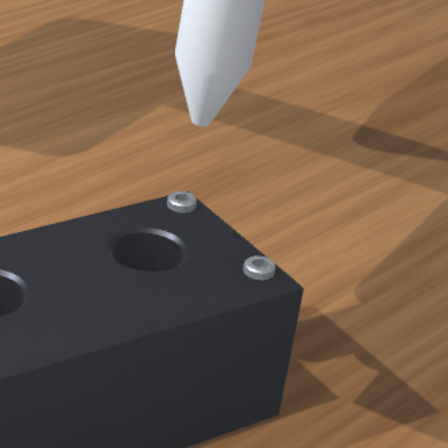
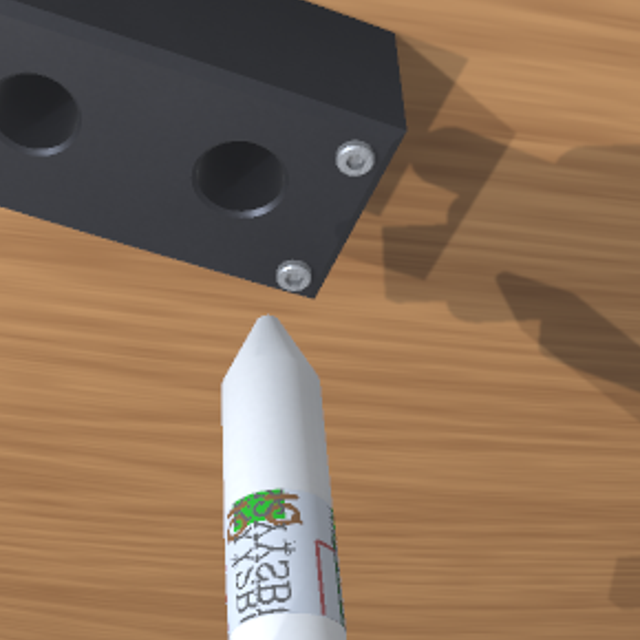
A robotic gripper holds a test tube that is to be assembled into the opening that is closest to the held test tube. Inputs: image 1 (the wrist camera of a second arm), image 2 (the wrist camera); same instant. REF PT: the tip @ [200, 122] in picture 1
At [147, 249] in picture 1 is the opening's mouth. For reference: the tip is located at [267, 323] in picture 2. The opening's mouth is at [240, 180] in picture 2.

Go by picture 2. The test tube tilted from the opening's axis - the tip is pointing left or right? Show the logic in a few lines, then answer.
Tip at [267, 323]
30 mm back along its center line: [279, 526]
If it were straight, that would be at [262, 521]
The difference has a component of 17.2 px right
At about 9.37 px/mm, that's 17.2 / 9.37 = 1.8 mm
Its tail end leans asin(1.8 / 30) = 3° that way, so its tip points left
Final answer: left
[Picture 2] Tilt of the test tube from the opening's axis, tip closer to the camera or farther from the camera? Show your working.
Tip at [267, 323]
30 mm back along its center line: [279, 526]
If it were straight, that would be at [262, 521]
The difference has a component of 4.7 px farther from the camera
At about 5.18 px/mm, that's 4.7 / 5.18 = 0.9 mm
Its tail end leans asin(0.9 / 30) = 2° that way, so its tip points closer to the camera
Final answer: closer
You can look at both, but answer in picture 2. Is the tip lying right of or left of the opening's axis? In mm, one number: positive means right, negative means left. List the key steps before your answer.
Tip at [267, 323], opening at [240, 180]
Gap along the axis ≈ 23.5 mm
Pushed straight in, it lands at [272, 205]
Its miss has a component of 33.8 px right
Scale that way ≈ 7.08 px/mm
Offset = 33.8 / 7.08 = 4.8 mm
Final answer: 4.8
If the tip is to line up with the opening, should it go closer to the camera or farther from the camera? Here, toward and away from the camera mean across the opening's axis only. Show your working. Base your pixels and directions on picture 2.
Picture 2: tip at [267, 323], opening at [240, 180]
Picture 1: tip at [200, 122], opening at [147, 249]
Let g be the gap along the axis, d the offset away from picture 2's camera, and s the offset to the right in picture 2
s ≈ 4.8 mm
In picture 2 it looks 17.6 mm out along the axis: 0.61 g + 0.79 d - 0.02 s = 17.6
In picture 1 it looks 20.6 mm out along the axis: 0.85 g - 0.32 d + 0.42 s = 20.6
Solving: g = 23.5 mm, d = 4.3 mm
Final answer: closer
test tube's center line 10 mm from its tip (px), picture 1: [212, 62]
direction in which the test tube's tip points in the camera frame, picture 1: [-0.13, 0.80, 0.59]
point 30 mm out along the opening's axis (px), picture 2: [228, 334]
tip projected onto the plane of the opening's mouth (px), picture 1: [184, 249]
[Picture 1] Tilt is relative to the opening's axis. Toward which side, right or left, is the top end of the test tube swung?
right
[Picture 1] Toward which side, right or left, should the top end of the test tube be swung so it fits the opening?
left
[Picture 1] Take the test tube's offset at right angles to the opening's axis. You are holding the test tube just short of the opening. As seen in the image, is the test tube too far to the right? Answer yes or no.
Yes
